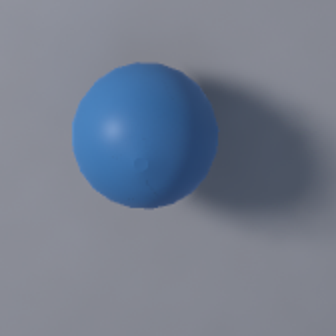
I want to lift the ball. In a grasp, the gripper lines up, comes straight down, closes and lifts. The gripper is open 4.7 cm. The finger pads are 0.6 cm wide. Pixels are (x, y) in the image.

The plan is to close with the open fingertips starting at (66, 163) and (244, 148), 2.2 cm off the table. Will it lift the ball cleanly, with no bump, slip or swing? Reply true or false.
true
